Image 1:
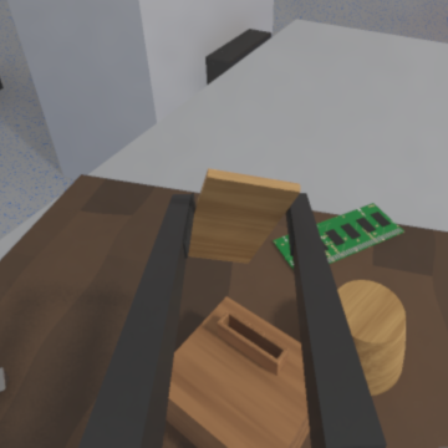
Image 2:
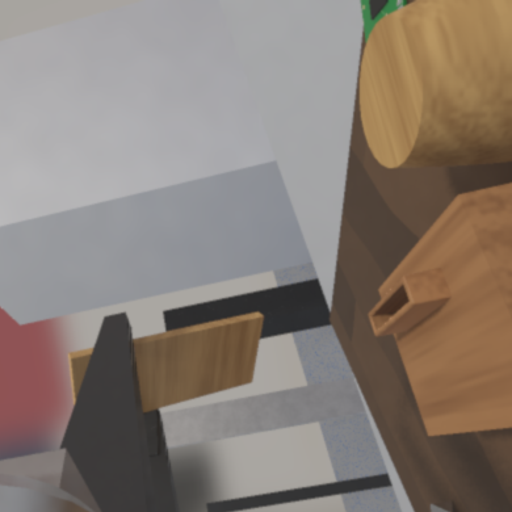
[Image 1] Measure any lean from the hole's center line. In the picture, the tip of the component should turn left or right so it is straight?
right
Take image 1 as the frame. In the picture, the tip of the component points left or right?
left
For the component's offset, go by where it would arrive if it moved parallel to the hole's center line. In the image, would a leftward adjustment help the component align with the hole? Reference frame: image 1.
No
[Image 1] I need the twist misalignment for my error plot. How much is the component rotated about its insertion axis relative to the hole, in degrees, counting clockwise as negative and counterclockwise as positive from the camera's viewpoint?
37°
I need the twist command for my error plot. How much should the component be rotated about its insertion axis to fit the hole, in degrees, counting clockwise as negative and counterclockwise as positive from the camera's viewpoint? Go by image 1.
-37°
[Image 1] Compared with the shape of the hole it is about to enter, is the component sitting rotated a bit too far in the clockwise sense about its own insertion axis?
No
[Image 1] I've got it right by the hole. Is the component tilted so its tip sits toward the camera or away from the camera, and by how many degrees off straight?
Tip away from the camera, 22°
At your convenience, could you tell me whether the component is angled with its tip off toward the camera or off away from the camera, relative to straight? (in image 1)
Away
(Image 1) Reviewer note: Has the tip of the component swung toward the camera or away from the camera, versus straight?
The tip has swung 22° away from the camera.
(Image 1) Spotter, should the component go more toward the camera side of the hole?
Yes
